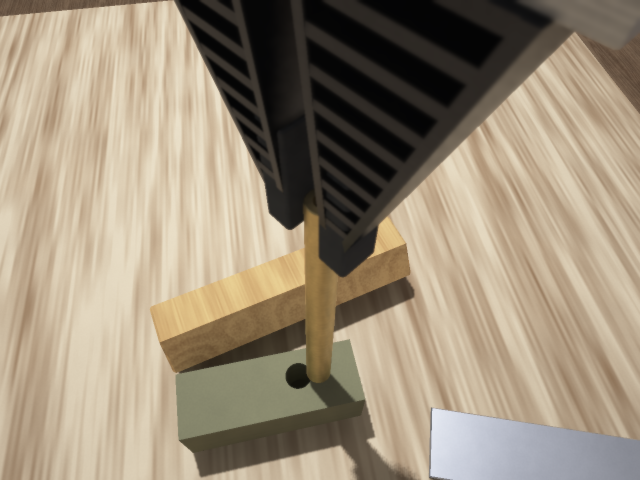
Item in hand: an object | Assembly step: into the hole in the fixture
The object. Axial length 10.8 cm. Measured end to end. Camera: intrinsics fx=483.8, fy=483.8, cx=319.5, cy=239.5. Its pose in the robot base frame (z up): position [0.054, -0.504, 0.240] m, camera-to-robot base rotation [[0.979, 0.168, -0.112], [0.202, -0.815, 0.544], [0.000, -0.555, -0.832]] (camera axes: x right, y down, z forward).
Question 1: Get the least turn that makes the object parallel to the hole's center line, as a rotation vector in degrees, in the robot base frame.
[5, 0, 0]
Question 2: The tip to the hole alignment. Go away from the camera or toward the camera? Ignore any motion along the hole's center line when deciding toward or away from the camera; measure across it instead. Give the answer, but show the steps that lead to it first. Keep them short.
Tip at (318, 371), hole at (298, 375)
Gap along the axis ≈ 6.5 mm
Pushed straight in, it lands at (318, 376)
Its miss has a component of 1.8 px toward the camera
Scale that way ≈ 2.22 px/mm
Offset = 1.8 / 2.22 = 0.8 mm
So: Away
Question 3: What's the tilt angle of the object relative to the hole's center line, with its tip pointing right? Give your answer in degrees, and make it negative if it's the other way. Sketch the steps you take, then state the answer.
Tip at (318, 371)
50 mm back along its center line: (320, 313)
If it were straight, that would be at (318, 323)
The difference has a component of 3.0 px right
At about 2.86 px/mm, that's 3.0 / 2.86 = 1.0 mm
Its top leans asin(1.0 / 50) = 1° that way, so its tip points left
So: -1
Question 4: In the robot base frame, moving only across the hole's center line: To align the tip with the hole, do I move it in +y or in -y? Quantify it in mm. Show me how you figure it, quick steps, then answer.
Move right ≈ -8.9 mm, along [0.96, 0.27, 0.00]
Move away from the camera ≈ 0.8 mm, along [-0.27, 0.96, 0.00]
y: -8.9 × 0.27 + 0.8 × 0.96 = -1.6 mm
So: -y, 1.6 mm
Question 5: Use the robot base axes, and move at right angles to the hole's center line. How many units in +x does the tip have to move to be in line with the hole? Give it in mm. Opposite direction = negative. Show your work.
Move right ≈ -8.9 mm, along [0.96, 0.27, 0.00]
Move away from the camera ≈ 0.8 mm, along [-0.27, 0.96, 0.00]
x: -8.9 × 0.96 + 0.8 × -0.27 = -8.8 mm
So: -8.8
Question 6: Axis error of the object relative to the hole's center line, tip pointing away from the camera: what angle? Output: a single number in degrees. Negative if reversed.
-5
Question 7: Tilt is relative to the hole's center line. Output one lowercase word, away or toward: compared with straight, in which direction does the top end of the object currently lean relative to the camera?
away
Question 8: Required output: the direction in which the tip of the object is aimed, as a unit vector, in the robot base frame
[0.00, -0.08, -1.00]
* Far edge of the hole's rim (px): (297, 363)
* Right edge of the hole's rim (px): (311, 374)
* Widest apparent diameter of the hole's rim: 26 px
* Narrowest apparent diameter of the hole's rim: 25 px
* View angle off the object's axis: 23°
